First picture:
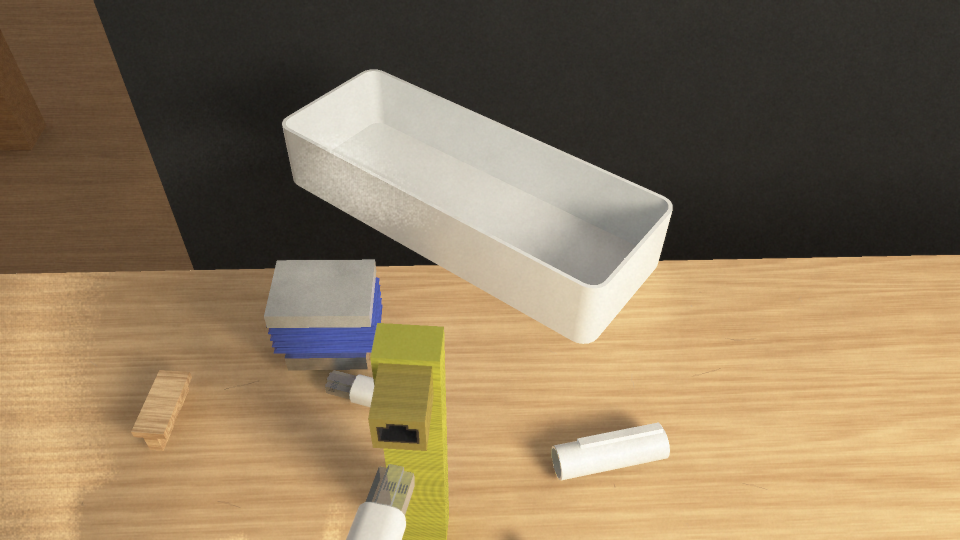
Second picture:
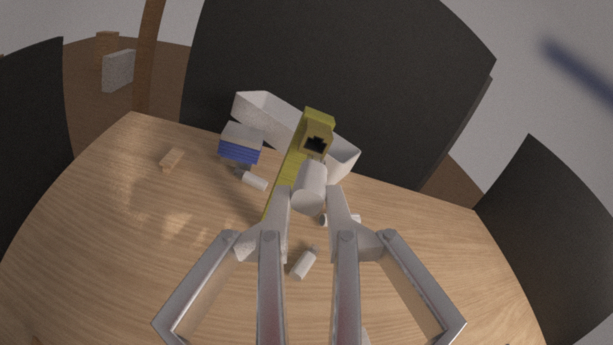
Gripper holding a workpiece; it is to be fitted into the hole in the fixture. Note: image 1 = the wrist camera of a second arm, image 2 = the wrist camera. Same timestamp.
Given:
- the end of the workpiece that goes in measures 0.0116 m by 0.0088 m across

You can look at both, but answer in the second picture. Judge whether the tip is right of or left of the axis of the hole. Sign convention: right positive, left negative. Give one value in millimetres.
-0.8
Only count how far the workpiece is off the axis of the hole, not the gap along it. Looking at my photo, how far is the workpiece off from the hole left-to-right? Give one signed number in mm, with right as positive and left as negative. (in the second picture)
-0.8 mm
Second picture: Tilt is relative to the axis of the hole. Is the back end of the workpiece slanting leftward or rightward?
It slants leftward.
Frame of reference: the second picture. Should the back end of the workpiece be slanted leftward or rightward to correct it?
It should be slanted rightward.
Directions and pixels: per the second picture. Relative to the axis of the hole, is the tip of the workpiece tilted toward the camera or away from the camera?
away
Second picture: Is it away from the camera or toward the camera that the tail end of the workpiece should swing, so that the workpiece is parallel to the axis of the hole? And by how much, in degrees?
away, 11 deg
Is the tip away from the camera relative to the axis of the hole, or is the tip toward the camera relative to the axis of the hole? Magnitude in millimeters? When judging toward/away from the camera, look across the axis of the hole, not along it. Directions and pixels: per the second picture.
away, 4.3 mm
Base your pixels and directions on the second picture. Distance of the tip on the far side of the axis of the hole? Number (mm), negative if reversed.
+4.3
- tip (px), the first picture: (397, 475)
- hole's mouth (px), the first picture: (398, 435)
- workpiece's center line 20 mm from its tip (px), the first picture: (377, 529)
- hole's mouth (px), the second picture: (315, 145)
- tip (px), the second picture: (314, 161)
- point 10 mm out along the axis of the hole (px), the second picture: (315, 153)
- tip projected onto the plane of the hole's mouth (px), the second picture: (314, 151)
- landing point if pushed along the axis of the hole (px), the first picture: (402, 442)
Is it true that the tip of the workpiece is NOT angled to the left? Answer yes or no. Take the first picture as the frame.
yes
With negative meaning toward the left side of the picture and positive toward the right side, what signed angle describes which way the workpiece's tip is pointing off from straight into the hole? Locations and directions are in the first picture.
+10°
